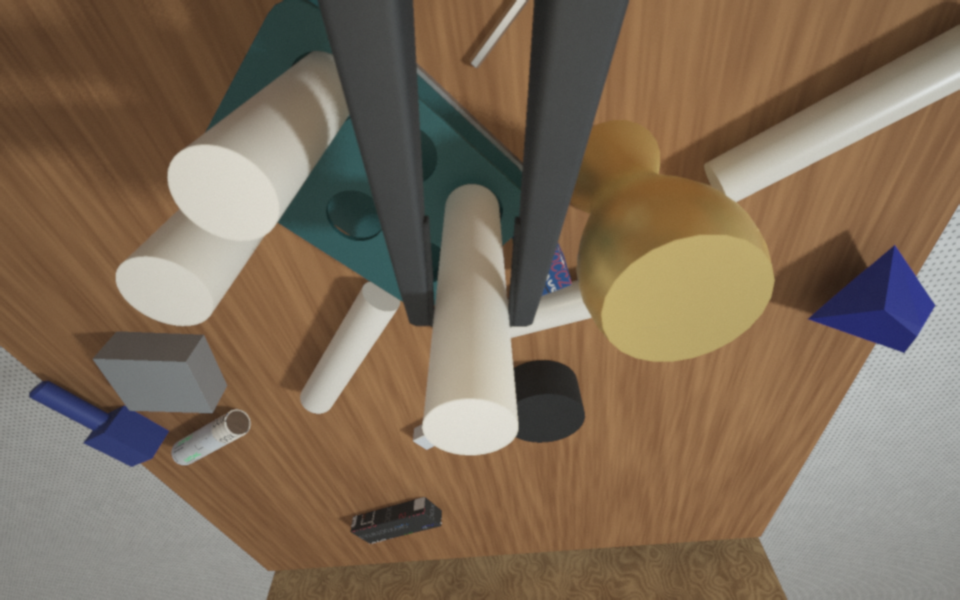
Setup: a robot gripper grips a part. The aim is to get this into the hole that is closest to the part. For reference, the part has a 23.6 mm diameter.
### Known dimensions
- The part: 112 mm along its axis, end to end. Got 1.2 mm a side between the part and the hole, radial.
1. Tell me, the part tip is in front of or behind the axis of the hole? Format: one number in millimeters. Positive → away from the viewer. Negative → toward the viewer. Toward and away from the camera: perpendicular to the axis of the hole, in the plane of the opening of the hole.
-3
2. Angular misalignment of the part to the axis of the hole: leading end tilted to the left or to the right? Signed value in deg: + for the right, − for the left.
0
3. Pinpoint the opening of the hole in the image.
(474, 211)
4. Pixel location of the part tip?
(472, 209)
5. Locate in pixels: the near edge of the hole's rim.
(474, 185)
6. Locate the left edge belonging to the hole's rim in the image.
(445, 211)
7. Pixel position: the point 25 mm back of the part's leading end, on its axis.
(471, 239)
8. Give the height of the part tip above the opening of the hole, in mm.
4
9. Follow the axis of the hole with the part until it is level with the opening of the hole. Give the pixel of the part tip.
(472, 205)
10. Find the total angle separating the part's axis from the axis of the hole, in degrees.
0
